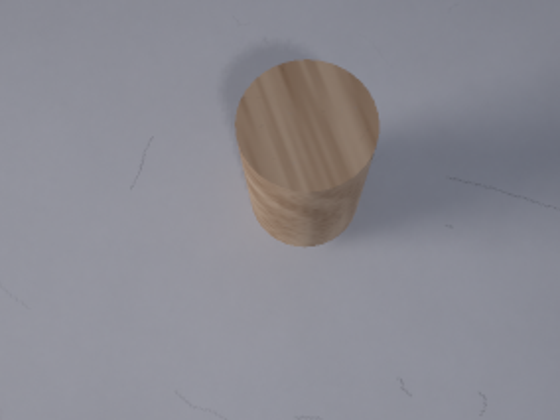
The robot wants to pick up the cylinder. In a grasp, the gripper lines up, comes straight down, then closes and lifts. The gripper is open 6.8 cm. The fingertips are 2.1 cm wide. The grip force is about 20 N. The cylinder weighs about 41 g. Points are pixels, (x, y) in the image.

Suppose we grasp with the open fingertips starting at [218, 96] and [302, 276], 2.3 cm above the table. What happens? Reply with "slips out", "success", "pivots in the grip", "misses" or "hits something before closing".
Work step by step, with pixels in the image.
Way in: clear.
The fingers overlap it by 3.3 cm from their tips.
Width at the pads: 3.6 cm
Once gripped, the pads press on it about 20° from head-on.
Weight: about 41 g
Center of mass: [305, 164], 1.4 cm horizontally from the middle of where it's gripped
The pads can hold that.
Answer: success
